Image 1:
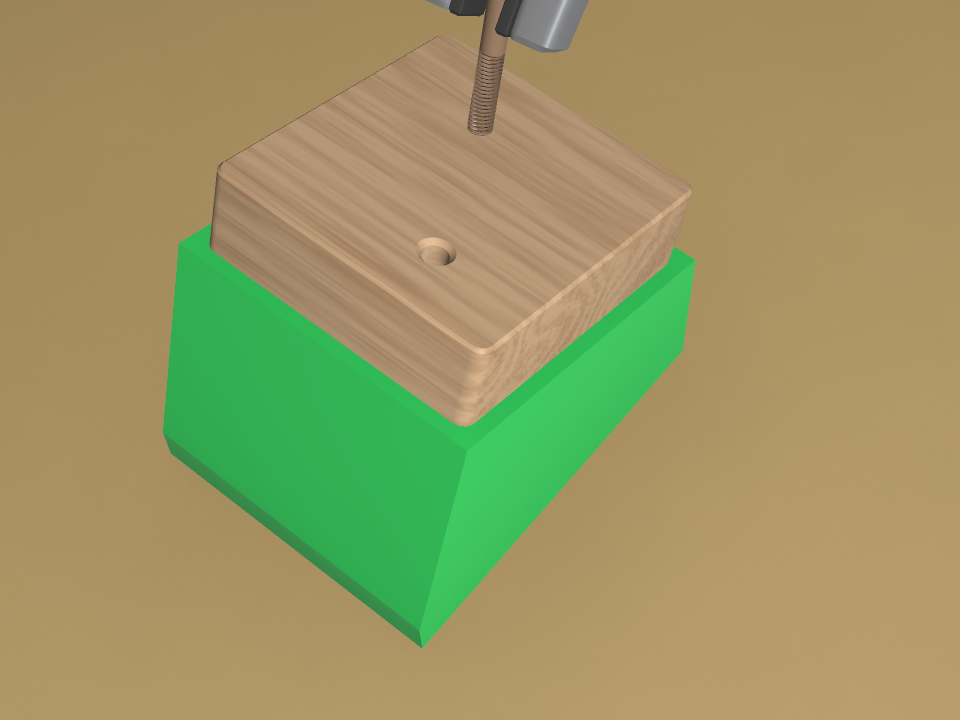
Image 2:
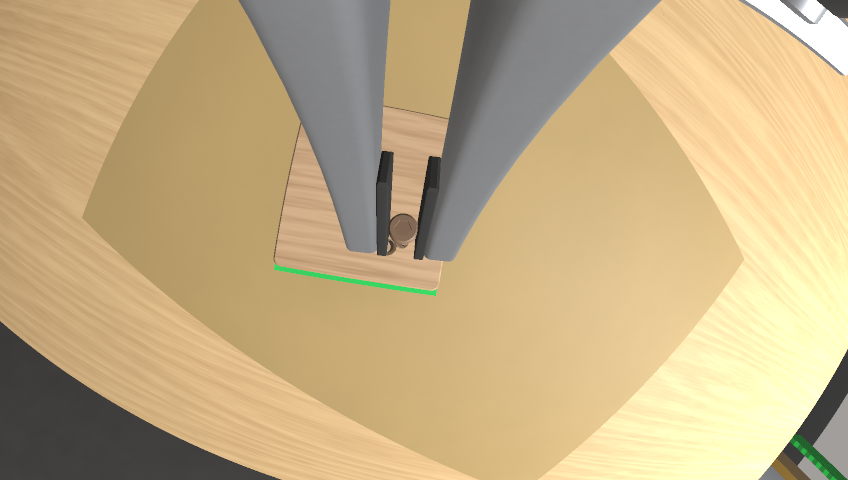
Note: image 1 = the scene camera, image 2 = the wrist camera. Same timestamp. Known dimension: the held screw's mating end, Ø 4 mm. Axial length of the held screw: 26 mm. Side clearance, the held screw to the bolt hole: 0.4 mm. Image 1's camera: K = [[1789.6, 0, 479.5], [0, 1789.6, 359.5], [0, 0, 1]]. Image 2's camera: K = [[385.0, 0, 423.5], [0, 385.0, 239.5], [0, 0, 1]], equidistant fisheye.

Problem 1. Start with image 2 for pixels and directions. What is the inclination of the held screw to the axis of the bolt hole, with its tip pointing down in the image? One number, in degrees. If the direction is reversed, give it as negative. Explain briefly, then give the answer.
Tip at (401, 241)
20 mm back along its center line: (402, 231)
If it were straight, that would be at (410, 238)
The difference has a component of 6.6 px up in the image
At about 4.53 px/mm, that's 6.6 / 4.53 = 1.5 mm
Its tail end leans asin(1.5 / 20) = 4° that way, so its tip points down in the image
Final answer: 4

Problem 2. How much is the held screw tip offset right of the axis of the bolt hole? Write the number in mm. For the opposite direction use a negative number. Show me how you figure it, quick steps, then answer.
Tip at (401, 241), bolt hole at (386, 245)
Gap along the axis ≈ 26.2 mm
Pushed straight in, it lands at (393, 244)
Its miss has a component of 7.0 px right
Scale that way ≈ 2.94 px/mm
Offset = 7.0 / 2.94 = 2.4 mm
Final answer: 2.4

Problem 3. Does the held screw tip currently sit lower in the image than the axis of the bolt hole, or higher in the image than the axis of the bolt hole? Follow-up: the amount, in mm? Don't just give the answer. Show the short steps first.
Tip at (401, 241), bolt hole at (386, 245)
Gap along the axis ≈ 26.2 mm
Pushed straight in, it lands at (393, 244)
Its miss has a component of 1.6 px up in the image
Scale that way ≈ 2.95 px/mm
Offset = 1.6 / 2.95 = 0.5 mm
Final answer: 0.5 mm higher

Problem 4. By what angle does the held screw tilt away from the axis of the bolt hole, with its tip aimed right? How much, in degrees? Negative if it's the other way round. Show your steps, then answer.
Tip at (401, 241)
20 mm back along its center line: (402, 231)
If it were straight, that would be at (410, 238)
The difference has a component of 8.0 px left
At about 4.51 px/mm, that's 8.0 / 4.51 = 1.8 mm
Its tail end leans asin(1.8 / 20) = 5° that way, so its tip points right
Final answer: 5

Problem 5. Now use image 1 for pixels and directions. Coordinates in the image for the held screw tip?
(479, 129)

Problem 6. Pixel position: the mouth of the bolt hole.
(436, 251)

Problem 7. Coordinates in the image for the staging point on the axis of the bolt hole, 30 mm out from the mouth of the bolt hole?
(468, 104)

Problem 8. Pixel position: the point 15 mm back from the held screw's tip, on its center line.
(493, 42)

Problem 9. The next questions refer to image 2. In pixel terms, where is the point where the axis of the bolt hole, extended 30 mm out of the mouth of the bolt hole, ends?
(393, 243)

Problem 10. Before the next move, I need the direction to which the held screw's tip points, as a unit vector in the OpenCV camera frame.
[-0.07, 0.11, 0.99]

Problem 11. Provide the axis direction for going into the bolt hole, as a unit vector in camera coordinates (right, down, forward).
[-0.16, 0.04, 0.99]

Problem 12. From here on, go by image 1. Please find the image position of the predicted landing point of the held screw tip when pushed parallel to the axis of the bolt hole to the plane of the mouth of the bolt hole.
(450, 256)

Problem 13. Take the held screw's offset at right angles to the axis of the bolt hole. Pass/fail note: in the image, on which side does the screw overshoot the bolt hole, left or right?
Right
